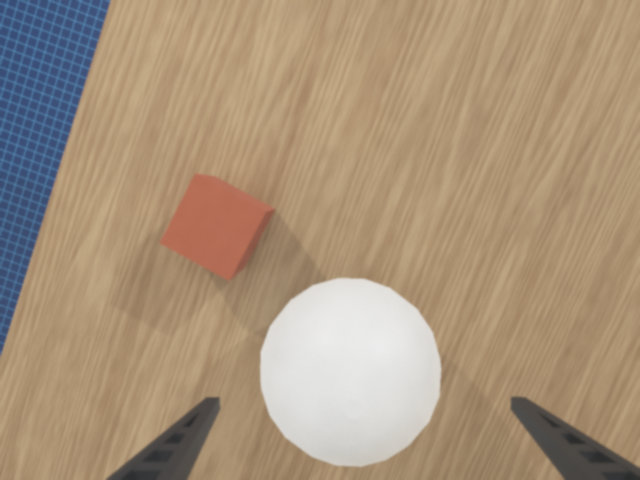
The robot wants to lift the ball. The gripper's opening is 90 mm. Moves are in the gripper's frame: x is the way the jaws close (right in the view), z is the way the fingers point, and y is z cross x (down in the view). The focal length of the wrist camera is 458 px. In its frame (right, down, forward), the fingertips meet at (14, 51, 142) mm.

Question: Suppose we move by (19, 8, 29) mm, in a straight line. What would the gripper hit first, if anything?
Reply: The ball

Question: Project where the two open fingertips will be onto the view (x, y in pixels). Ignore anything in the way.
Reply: (289, 389) and (530, 388)

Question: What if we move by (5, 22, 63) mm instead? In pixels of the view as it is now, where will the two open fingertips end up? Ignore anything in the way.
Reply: (265, 385) and (464, 385)

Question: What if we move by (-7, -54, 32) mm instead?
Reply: (216, 223) and (461, 220)
